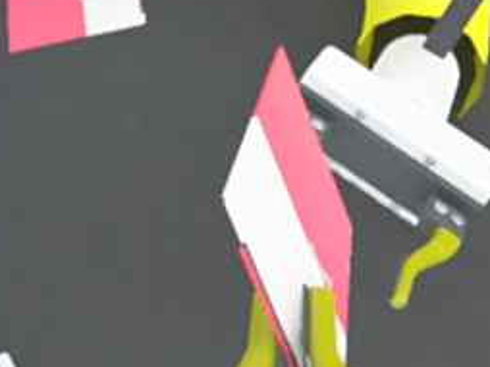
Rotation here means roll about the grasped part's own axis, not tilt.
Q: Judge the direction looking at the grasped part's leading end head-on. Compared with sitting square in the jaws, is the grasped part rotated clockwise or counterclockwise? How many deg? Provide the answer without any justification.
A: clockwise, 20 deg
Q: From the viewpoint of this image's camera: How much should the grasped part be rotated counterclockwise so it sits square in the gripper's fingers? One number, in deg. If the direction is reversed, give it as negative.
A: -20
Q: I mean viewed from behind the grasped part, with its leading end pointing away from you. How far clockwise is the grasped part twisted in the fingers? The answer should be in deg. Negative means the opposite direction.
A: -20
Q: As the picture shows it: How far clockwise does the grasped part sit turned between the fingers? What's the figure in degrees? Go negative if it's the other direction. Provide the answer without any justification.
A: -20
